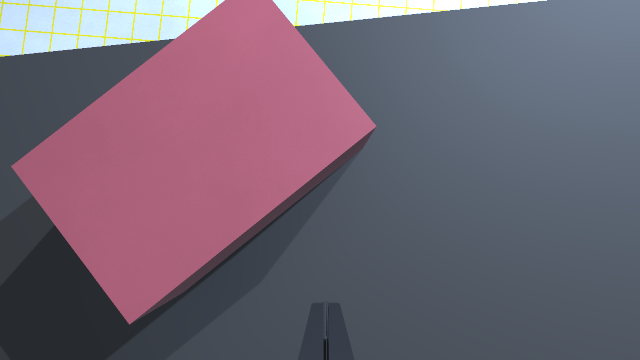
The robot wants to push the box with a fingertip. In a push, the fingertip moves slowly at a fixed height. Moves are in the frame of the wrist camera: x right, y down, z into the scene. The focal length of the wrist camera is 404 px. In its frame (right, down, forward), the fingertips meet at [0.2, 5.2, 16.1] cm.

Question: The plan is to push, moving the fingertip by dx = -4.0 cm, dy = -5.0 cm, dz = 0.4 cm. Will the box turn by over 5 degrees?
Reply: No.
